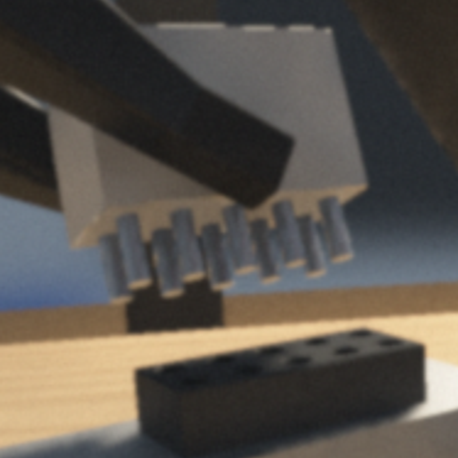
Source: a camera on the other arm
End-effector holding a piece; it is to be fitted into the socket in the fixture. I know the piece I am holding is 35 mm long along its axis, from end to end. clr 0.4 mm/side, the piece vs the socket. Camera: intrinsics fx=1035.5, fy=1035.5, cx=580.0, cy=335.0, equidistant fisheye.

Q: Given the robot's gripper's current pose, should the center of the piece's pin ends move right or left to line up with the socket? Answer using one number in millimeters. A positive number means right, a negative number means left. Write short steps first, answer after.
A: Bottom at (234, 278), socket at (282, 354)
Gap along the axis ≈ 11.2 mm
Pushed straight in, it lands at (238, 356)
Its miss has a component of 43.5 px left
Scale that way ≈ 6.91 px/mm
Offset = 43.5 / 6.91 = 6.3 mm
Answer: 6.3
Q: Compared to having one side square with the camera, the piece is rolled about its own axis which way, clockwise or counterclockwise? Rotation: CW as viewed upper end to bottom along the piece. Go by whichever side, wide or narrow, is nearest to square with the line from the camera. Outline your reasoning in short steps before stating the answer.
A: Across its bottom, its midline runs from (120, 293) to (337, 265)
Square to the camera, that would run from (115, 307) to (353, 250)
So it's rolled about 27° counterclockwise
Answer: counterclockwise
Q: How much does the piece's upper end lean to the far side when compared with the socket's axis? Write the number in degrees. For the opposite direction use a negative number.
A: 21
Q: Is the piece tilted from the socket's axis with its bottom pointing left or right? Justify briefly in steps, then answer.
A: Bottom at (234, 278)
30 mm back along its center line: (194, 84)
If it were straight, that would be at (229, 63)
The difference has a component of 37.8 px left
At about 6.9 px/mm, that's 37.8 / 6.9 = 5.5 mm
Its upper end leans asin(5.5 / 30) = 11° that way, so its bottom points right
Answer: right
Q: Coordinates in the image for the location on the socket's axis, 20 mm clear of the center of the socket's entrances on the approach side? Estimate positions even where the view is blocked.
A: (276, 215)
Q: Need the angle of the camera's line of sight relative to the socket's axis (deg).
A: 77°
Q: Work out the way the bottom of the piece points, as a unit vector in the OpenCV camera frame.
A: [0.27, 0.96, -0.07]
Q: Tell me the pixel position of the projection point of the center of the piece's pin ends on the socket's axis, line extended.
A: (278, 277)
